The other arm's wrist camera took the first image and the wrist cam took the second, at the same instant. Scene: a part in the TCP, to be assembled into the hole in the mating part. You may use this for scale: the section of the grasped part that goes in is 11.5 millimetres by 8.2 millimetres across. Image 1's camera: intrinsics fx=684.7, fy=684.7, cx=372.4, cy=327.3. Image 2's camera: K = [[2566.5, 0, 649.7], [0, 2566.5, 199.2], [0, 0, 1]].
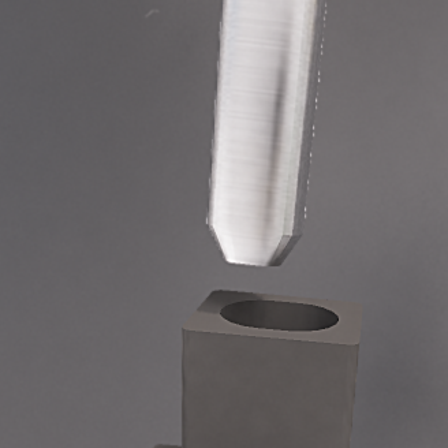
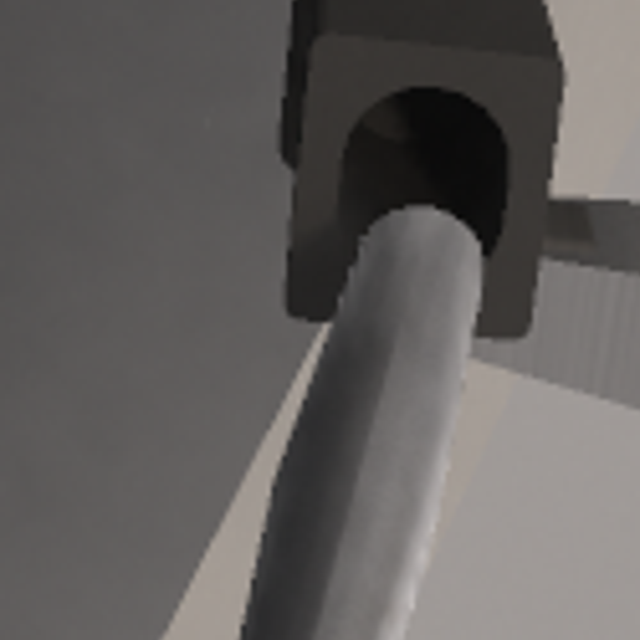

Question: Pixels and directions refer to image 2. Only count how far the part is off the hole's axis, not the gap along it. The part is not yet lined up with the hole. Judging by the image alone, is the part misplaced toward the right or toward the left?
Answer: Toward the left
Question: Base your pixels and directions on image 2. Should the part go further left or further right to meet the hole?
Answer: right
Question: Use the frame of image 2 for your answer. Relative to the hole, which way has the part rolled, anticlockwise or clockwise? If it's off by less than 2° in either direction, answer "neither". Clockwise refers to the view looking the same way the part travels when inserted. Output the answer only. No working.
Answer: Clockwise
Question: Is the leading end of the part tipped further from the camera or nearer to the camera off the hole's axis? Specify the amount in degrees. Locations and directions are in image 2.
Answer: Further, 3°
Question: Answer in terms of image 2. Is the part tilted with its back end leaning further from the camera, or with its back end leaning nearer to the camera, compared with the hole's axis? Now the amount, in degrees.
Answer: Nearer, 3°
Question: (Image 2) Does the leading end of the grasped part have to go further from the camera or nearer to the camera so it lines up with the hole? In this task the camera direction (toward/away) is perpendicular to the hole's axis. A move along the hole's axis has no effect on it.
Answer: Nearer
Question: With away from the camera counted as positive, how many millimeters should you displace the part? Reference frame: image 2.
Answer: -3.6 mm
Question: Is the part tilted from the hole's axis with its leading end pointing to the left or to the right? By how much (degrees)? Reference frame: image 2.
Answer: Right, 6°
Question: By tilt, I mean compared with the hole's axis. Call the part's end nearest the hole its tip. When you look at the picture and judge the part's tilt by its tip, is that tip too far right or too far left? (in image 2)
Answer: The tip is too far right.
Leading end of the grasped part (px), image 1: [252, 261]
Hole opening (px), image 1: [280, 314]
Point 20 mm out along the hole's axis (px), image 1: [288, 147]
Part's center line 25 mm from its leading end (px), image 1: [271, 40]
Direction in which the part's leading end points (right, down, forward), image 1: [-0.12, 0.97, 0.22]
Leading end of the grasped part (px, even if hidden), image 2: [419, 274]
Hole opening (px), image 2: [423, 190]
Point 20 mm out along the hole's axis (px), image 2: [430, 295]
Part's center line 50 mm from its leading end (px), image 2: [329, 599]
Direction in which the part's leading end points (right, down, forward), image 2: [0.00, -0.27, 0.96]
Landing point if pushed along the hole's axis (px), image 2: [417, 242]
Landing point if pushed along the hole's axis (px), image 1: [250, 312]
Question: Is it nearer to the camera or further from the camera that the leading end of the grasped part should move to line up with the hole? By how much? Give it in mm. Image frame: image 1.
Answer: Nearer, 0.5 mm
